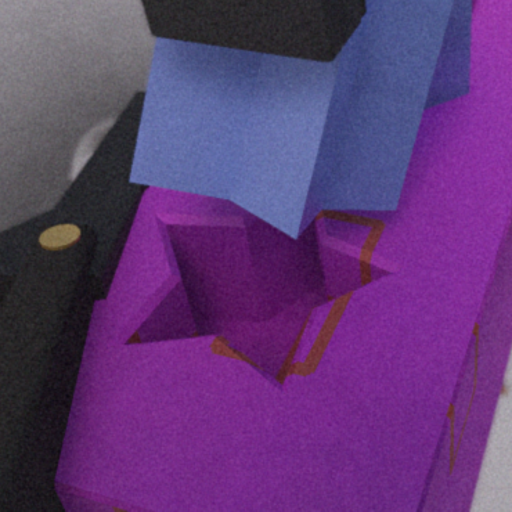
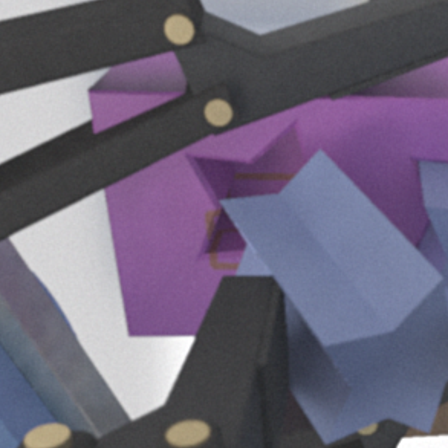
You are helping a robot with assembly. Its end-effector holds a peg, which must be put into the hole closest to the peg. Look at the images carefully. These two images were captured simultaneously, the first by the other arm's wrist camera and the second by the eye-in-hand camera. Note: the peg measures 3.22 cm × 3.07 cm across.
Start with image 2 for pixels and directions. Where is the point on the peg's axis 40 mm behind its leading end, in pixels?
[396, 358]

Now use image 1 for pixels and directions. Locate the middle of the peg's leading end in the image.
[264, 181]

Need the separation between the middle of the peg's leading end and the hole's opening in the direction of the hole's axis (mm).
11 mm

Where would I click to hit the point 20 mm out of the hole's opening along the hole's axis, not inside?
[229, 148]

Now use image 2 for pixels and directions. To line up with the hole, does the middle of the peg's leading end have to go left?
Yes

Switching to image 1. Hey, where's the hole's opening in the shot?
[255, 271]

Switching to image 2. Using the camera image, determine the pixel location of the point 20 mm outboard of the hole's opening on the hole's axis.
[259, 252]

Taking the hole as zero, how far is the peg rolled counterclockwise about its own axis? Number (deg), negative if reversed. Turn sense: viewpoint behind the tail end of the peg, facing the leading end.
1

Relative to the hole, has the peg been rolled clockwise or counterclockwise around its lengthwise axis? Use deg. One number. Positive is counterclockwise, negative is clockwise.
1

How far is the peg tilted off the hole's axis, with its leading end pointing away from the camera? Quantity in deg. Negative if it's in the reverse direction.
-2

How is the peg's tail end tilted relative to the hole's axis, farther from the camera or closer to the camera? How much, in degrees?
Farther, 2 deg

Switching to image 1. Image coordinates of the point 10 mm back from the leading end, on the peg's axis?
[281, 105]

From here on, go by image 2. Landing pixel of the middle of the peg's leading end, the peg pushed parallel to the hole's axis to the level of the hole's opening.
[299, 210]

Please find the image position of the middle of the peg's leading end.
[295, 232]

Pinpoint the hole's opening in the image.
[270, 209]

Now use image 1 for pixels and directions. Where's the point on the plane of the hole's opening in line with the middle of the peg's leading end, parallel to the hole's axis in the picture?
[275, 241]

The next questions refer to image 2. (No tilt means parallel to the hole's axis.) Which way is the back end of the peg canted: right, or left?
It's canted right.

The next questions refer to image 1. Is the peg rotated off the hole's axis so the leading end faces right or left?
Left
